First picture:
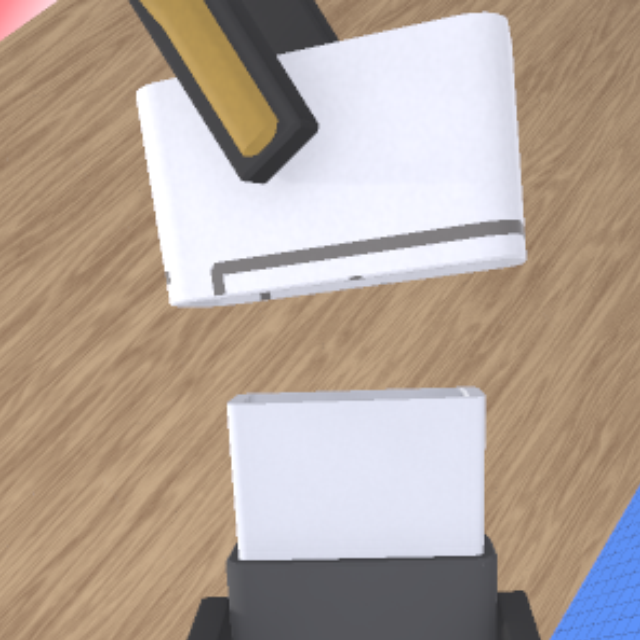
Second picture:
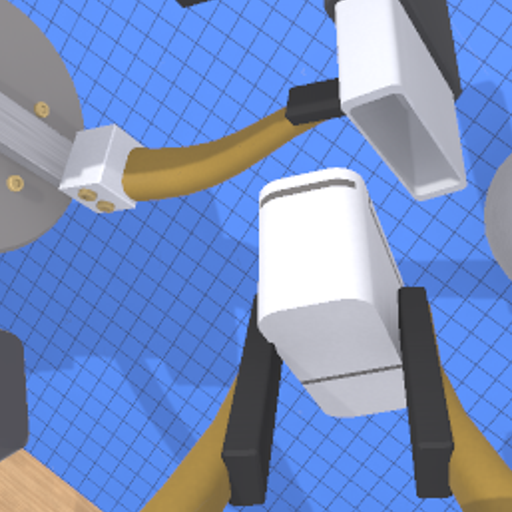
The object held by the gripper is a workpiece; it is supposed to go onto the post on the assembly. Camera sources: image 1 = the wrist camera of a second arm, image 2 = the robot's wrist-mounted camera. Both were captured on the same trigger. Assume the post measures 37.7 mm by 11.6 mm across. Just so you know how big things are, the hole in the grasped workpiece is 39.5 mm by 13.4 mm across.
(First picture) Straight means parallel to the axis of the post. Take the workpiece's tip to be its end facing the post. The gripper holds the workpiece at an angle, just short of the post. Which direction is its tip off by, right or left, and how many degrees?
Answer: Right, 4.7 degrees
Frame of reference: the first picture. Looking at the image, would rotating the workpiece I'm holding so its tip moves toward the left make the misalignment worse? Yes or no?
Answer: No
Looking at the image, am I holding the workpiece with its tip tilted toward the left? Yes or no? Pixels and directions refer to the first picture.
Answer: No
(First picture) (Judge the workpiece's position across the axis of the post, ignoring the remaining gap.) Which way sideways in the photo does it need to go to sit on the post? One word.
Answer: right
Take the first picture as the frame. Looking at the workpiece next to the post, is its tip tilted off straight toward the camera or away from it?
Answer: Its tip is tilted off toward the camera.
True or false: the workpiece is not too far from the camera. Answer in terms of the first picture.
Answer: True
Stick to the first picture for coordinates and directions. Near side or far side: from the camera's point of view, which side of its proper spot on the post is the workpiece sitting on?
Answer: Near side
